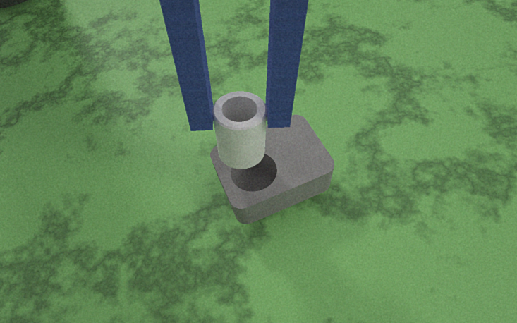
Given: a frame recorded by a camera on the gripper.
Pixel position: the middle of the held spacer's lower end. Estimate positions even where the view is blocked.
[241, 150]
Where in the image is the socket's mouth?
[253, 171]
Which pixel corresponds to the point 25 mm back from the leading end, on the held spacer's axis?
[239, 109]
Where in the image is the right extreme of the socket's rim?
[276, 166]
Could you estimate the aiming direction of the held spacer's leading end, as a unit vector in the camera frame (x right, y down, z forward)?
[0.01, 0.49, 0.87]
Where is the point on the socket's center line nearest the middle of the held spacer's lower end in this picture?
[251, 157]
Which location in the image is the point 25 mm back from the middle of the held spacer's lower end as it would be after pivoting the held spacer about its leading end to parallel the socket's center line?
[233, 112]
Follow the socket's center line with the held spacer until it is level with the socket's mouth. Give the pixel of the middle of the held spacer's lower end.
[244, 164]
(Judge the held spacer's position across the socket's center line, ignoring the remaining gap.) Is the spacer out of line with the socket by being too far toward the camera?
No
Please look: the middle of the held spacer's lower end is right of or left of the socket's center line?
Left
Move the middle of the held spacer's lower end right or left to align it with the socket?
Right
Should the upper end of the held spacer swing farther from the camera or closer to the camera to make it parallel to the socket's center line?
Closer
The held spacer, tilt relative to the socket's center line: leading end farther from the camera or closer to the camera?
Closer
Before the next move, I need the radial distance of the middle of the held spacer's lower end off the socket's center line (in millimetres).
6.4 mm
